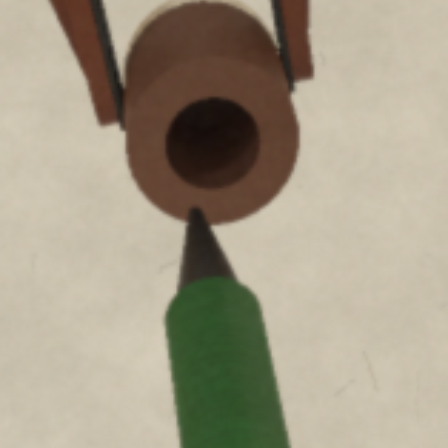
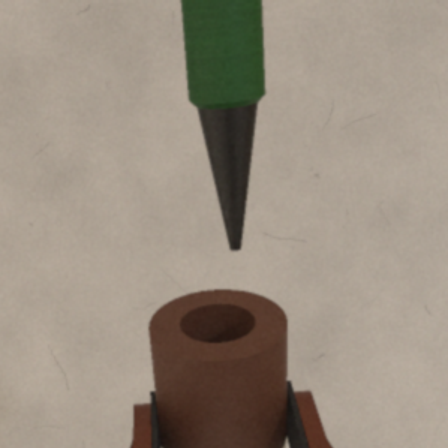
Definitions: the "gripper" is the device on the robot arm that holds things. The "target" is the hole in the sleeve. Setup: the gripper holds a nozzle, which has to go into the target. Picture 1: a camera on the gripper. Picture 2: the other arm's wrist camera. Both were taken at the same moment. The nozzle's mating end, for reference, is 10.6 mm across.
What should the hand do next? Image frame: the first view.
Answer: Swing the nozzle's rear end 7 degrees towards the camera, pivoting on its leading end. Move the nozzle 3.9 mm right and 4.8 mm towards the camera. Then guide it straight in.
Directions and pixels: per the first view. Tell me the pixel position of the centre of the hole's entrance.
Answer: (212, 144)
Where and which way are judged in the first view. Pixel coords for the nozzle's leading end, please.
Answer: (195, 212)
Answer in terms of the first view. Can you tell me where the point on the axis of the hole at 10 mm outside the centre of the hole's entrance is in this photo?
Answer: (216, 170)
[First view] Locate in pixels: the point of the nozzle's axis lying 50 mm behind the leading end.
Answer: (231, 426)
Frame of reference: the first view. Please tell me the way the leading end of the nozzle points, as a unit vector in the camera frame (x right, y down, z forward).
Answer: [-0.06, -0.69, 0.72]
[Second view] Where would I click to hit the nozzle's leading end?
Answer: (235, 249)
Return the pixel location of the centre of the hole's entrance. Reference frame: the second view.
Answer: (217, 322)
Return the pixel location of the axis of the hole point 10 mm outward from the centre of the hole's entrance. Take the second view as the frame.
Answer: (215, 275)
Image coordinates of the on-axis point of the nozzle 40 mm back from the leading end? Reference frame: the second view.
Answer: (222, 14)
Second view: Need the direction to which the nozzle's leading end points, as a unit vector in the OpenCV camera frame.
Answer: [0.10, 0.89, 0.45]
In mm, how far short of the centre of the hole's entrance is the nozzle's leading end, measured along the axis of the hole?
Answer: 12.9 mm
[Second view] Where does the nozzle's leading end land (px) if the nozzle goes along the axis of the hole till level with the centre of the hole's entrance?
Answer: (237, 309)
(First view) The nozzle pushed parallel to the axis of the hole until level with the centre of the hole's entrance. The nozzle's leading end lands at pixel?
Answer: (191, 177)
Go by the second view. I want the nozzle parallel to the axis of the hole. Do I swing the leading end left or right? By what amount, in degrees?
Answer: Left, 1 degree
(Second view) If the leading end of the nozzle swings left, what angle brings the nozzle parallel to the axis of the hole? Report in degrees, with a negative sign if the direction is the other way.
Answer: 1
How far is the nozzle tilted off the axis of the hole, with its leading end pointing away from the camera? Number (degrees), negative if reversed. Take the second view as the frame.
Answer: -7
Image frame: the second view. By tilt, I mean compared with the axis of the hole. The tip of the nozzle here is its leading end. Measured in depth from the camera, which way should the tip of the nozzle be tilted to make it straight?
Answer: Away from the camera
